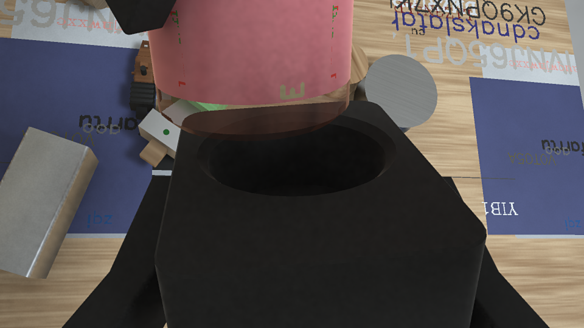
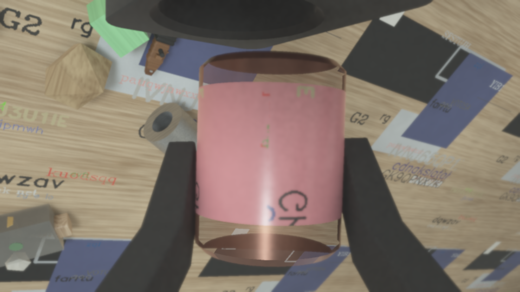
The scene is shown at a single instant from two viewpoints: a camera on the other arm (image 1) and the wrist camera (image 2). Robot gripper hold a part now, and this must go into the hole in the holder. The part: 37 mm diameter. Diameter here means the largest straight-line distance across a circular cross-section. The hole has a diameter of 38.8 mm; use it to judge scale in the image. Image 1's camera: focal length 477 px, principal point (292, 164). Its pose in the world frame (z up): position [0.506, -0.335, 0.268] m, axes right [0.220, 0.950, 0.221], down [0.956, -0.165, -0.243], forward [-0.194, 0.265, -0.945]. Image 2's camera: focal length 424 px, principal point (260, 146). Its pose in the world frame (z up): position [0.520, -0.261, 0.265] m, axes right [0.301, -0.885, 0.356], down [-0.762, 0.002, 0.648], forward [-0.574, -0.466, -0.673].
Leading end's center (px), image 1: (255, 108)
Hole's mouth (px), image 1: (296, 146)
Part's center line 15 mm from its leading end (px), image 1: (251, 31)
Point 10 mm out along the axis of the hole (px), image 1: (295, 102)
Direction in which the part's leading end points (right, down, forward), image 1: [0.01, 0.90, 0.44]
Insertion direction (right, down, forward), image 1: [0.03, 0.89, 0.45]
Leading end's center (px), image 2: (272, 64)
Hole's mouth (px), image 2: (237, 19)
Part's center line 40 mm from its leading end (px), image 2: (267, 220)
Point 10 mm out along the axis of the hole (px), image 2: (237, 59)
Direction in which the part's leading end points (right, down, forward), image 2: [0.03, -1.00, -0.01]
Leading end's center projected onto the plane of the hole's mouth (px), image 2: (272, 22)
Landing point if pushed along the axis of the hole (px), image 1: (258, 156)
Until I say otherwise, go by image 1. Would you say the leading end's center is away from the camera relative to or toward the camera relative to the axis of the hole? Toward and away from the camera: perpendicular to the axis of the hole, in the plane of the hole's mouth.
Toward
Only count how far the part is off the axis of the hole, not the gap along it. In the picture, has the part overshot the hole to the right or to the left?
It has overshot to the left.
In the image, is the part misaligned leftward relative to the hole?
Yes
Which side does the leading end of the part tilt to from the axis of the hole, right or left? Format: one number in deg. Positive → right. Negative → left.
-1
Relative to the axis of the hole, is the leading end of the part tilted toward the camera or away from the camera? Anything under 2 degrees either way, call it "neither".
neither
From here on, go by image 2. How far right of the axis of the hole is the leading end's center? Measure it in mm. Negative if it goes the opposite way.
+9
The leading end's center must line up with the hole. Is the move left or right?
Left
